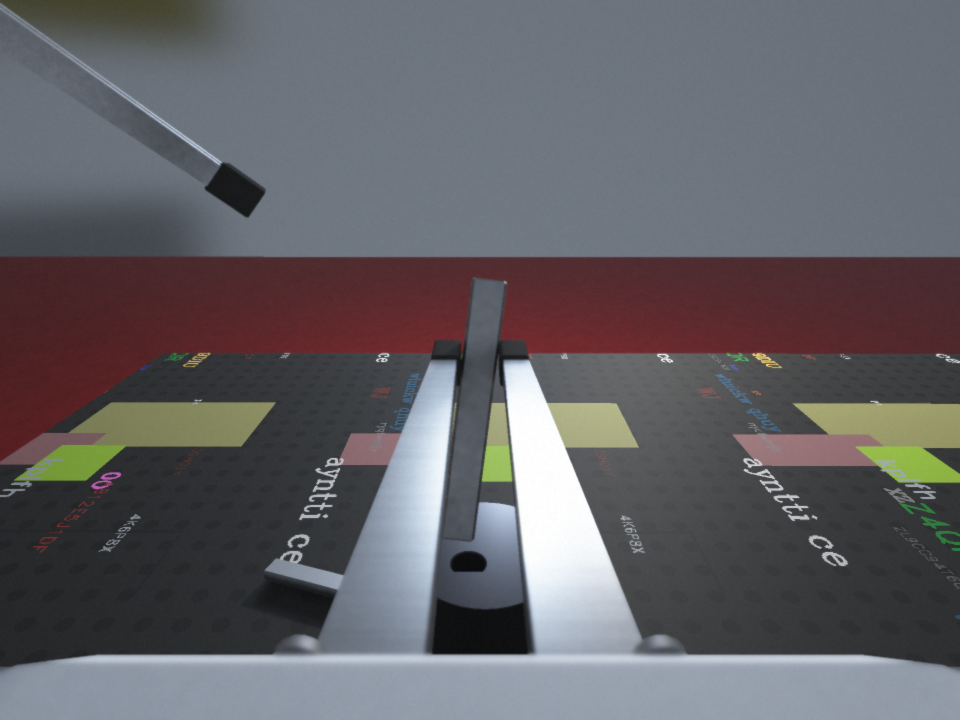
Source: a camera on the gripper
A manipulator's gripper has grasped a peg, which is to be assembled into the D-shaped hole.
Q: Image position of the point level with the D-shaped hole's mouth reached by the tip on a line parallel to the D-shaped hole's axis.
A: (458, 598)

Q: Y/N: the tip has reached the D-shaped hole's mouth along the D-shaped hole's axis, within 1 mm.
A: No

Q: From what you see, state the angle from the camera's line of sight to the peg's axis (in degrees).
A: 68

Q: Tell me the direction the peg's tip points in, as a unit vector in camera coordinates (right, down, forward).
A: [-0.12, 0.99, 0.08]

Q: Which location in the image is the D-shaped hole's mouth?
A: (468, 563)

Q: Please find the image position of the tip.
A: (457, 536)

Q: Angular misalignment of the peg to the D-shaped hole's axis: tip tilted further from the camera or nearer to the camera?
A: Nearer

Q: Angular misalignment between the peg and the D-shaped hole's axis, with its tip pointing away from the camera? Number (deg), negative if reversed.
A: -17

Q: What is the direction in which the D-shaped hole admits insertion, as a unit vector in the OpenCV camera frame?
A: [0.00, 0.93, 0.36]

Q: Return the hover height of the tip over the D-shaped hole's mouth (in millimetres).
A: 25.7

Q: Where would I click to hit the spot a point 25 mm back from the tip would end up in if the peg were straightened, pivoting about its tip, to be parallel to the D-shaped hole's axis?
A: (456, 470)

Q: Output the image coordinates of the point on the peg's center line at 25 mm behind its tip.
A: (466, 461)

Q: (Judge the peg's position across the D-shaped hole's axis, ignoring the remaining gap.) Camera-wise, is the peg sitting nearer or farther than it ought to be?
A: nearer

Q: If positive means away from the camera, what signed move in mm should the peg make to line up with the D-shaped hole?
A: +16.9 mm

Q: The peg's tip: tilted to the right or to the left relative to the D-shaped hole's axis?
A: Left
